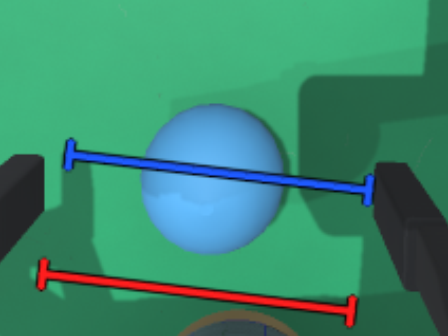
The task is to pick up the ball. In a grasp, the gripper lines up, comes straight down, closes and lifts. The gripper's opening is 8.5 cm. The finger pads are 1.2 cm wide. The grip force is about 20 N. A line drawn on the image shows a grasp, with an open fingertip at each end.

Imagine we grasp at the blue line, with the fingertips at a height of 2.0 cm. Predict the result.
It's held firmly, and lifts cleanly.
